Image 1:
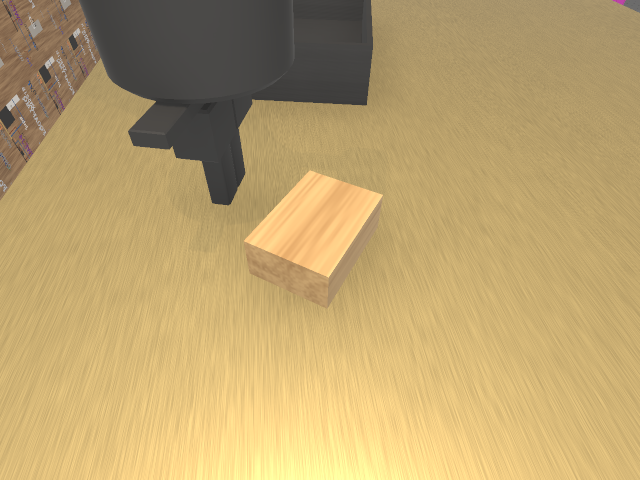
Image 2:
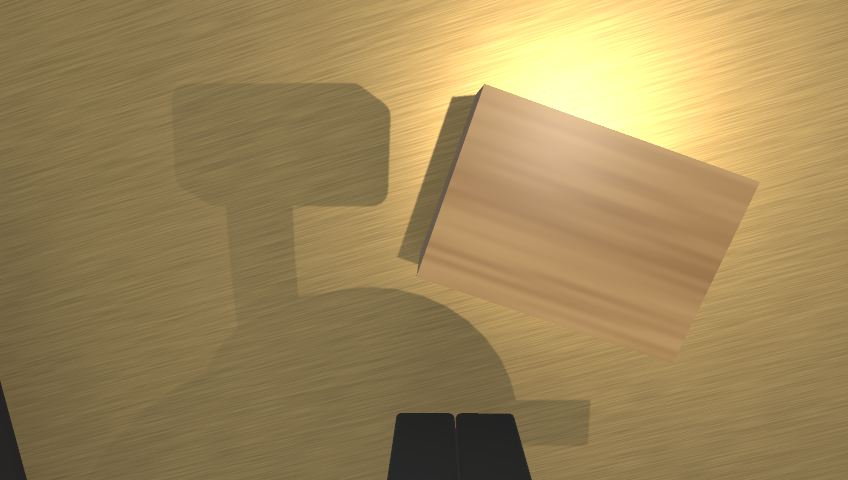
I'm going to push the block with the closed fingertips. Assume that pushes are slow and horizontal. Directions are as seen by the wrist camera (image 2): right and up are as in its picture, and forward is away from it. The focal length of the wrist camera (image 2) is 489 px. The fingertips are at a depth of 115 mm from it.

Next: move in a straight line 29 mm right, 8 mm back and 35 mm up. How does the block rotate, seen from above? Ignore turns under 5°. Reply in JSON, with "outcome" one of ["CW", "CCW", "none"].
{"outcome": "CCW"}

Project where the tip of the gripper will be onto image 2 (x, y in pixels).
(589, 284)

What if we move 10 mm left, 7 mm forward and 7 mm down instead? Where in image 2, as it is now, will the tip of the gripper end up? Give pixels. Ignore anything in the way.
(414, 447)

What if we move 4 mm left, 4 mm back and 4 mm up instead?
(440, 419)
